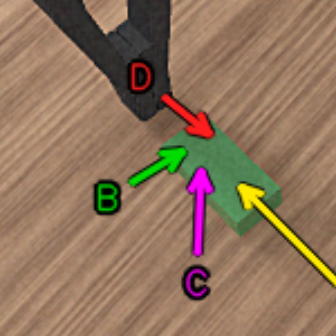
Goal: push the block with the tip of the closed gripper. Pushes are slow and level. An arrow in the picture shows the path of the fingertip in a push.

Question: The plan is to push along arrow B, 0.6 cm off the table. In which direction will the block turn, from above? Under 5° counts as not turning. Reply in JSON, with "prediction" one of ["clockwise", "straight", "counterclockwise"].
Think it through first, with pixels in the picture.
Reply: The push goes from [132, 182] to [182, 151].
In the picture, it goes mostly right.
The center of mass is at [221, 174].
The push's line passes above the center of mass.
Pushing right, above the center of mass, turns it clockwise.
Answer: {"prediction": "clockwise"}
